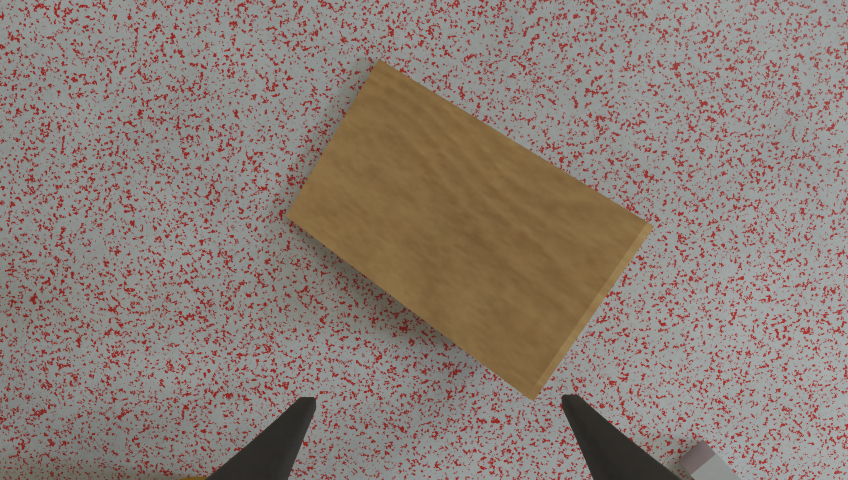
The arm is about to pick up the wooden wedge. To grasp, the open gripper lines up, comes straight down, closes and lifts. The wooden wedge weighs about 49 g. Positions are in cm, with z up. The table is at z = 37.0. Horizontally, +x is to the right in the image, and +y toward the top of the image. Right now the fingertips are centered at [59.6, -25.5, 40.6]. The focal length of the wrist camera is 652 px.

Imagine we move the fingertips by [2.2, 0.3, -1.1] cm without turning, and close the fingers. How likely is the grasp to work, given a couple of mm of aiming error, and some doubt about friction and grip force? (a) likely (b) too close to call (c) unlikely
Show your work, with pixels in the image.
Open fingertips: [406, 377] and [637, 375]
Their height above the table: 2.5 cm
Way in: clear.
The fingers overlap it by 1.0 cm from their tips.
They meet a corner or a slope.
That's too steep for friction to hold.
Answer: c
